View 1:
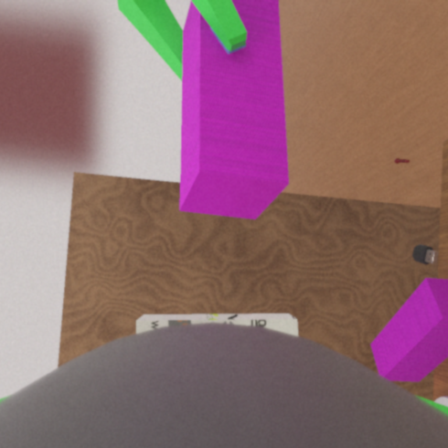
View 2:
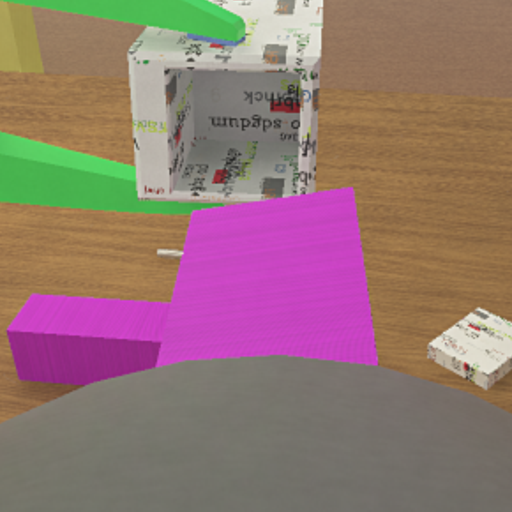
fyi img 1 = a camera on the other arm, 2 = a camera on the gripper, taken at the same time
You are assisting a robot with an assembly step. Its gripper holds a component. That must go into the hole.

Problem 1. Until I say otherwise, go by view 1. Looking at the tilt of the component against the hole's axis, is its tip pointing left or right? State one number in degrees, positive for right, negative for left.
-0.9

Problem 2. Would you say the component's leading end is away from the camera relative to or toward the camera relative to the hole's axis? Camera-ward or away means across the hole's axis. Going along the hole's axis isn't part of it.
Away

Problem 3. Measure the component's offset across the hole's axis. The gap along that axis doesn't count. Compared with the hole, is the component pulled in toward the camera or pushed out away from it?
Pushed out

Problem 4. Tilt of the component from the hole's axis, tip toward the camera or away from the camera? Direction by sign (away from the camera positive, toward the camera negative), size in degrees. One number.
-2.3

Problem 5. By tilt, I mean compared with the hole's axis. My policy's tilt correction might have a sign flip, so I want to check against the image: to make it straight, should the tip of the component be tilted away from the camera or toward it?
The tip should be tilted away from the camera.

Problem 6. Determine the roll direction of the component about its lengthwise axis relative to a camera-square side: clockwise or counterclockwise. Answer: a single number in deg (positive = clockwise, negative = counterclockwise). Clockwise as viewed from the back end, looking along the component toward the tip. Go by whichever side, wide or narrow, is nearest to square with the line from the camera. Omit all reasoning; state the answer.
-18.5

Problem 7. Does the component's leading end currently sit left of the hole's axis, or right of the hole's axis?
Right

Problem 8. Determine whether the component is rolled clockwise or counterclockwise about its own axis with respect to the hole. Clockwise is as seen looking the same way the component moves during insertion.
Counterclockwise

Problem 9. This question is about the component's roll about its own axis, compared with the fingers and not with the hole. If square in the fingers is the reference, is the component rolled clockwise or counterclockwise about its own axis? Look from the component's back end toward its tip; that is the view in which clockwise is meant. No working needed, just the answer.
Counterclockwise
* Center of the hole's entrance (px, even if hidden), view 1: [210, 326]
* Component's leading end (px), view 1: [230, 198]
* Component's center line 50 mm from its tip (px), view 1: [229, 108]
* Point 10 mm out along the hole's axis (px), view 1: [209, 301]
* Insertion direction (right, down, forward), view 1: [0.02, 0.97, -0.23]
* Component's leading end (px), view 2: [285, 268]
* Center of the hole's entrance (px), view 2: [234, 135]
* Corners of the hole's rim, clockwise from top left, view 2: [167, 69], [301, 74], [297, 196], [172, 192]
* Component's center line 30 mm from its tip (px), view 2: [284, 334]
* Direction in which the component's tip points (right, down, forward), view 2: [0.03, -0.50, 0.87]
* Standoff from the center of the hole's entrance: 63.2 mm
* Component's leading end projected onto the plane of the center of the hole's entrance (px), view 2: [294, 173]
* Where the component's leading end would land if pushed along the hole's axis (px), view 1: [235, 331]

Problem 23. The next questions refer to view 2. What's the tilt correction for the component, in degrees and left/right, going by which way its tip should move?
2.4° right

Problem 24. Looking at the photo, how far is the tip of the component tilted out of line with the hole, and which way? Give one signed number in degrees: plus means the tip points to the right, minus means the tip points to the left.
-2.4°

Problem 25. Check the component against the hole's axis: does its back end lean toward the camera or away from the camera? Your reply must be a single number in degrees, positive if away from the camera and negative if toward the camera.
0.8
